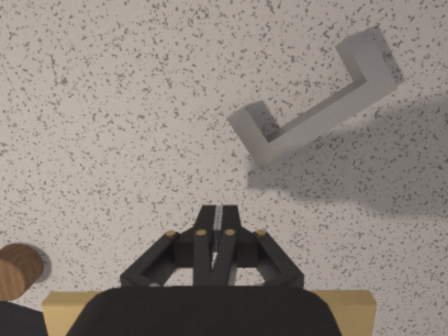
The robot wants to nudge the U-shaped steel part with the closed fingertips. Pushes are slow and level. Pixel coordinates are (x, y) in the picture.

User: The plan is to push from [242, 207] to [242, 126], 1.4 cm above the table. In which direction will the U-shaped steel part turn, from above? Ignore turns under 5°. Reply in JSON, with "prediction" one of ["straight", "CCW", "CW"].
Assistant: {"prediction": "CW"}
